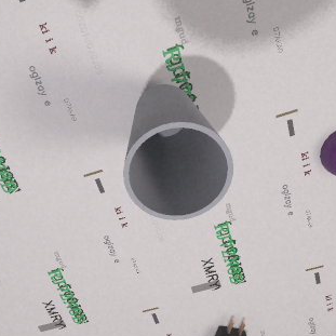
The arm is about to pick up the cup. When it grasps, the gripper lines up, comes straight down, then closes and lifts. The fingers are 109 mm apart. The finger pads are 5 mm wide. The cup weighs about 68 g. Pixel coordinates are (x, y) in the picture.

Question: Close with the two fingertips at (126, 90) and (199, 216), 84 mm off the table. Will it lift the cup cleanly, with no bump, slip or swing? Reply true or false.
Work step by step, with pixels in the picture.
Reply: Way in: clear.
The fingers overlap it by 30 mm from their tips.
Width at the pads: 67 mm
Once gripped, the pads press on it about 10° from head-on.
Weight: about 68 g
Center of mass: (169, 137), 6 mm horizontally from the middle of where it's gripped
The pads can hold that.
Answer: true
